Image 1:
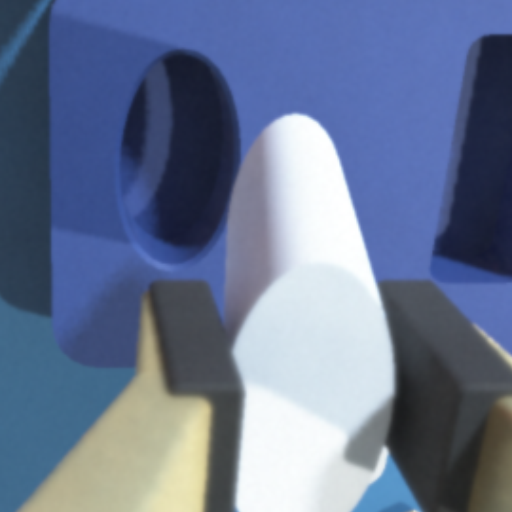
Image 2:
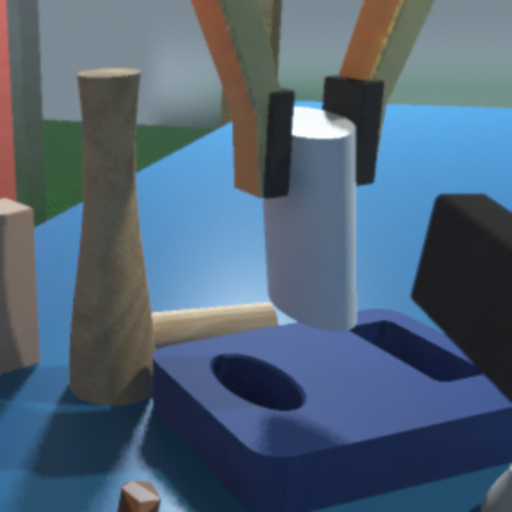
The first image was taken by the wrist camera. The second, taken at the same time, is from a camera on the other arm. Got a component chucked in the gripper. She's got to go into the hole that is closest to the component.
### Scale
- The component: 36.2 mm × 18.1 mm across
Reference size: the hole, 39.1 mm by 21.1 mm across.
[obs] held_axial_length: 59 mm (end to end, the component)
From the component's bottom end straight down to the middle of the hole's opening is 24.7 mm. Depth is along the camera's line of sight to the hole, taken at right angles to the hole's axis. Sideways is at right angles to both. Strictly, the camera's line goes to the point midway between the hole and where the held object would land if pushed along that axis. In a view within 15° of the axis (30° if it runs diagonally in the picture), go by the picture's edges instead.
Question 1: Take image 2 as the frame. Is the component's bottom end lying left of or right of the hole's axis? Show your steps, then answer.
Tip at (310, 305), hole at (255, 380)
Gap along the axis ≈ 24.7 mm
Pushed straight in, it lands at (304, 376)
Its miss has a component of 48.2 px right
Scale that way ≈ 3.33 px/mm
Offset = 48.2 / 3.33 = 14.5 mm
So: Right
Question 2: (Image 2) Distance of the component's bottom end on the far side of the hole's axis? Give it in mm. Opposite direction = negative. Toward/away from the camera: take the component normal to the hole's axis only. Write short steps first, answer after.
Image 2: tip at (310, 305), hole at (255, 380)
Image 1: tip at (283, 226), hole at (177, 165)
Let g be the gap along the axis, d the offset away from image 2's camera, and s the offset to the right in image 2
s ≈ 14.5 mm
In image 2 it looks 24.3 mm out along the axis: 0.89 g + 0.46 d - 0.01 s = 24.3
In image 1 it looks 12.4 mm across the axis (right is positive): 0.85 d + 0.53 s = 12.4
Solving: g = 24.6 mm, d = 5.5 mm
So: 5.5
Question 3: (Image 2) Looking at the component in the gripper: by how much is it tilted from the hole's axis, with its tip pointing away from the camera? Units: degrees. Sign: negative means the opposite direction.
7
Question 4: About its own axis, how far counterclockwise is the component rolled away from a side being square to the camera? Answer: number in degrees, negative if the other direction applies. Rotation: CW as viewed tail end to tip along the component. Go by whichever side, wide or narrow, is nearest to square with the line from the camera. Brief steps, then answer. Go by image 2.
Across its tip, its midline runs from (284, 313) to (335, 296)
Square to the camera, that would run from (279, 305) to (341, 304)
So it's rolled about 34° counterclockwise
So: 34
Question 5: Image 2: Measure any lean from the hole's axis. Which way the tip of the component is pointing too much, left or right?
It points too much to the right.
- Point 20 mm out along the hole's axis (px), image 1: (189, 196)
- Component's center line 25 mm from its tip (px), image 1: (290, 289)
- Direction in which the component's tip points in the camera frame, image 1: [0.15, -0.48, 0.86]
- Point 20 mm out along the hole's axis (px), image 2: (259, 322)
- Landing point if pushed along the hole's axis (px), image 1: (257, 185)
